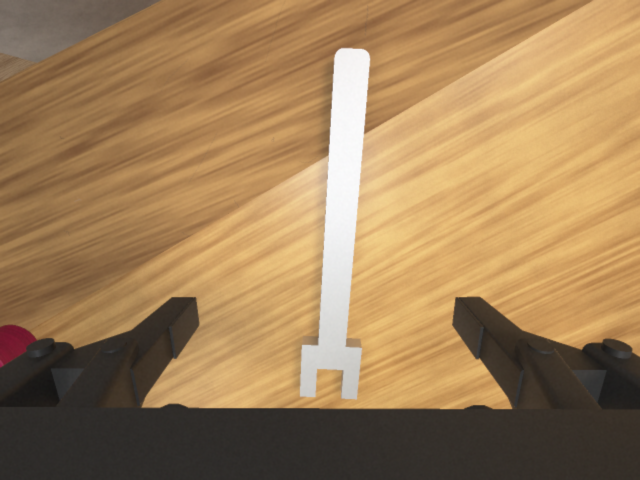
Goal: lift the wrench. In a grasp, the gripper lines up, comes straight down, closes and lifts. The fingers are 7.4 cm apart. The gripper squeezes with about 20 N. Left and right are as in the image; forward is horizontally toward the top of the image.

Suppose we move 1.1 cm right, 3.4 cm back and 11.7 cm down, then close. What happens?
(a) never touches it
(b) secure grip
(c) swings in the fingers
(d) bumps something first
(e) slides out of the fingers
a

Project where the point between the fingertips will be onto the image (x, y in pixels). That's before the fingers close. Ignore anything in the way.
(340, 269)

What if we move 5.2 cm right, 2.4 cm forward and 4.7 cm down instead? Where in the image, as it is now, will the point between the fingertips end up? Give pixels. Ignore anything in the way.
(454, 201)

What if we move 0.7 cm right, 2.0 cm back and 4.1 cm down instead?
(340, 304)

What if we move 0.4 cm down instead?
(326, 304)

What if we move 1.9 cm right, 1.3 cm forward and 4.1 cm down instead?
(371, 231)

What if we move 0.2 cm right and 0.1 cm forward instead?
(333, 308)

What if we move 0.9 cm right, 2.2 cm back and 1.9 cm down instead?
(350, 340)

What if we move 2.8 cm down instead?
(323, 273)

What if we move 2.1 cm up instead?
(325, 356)
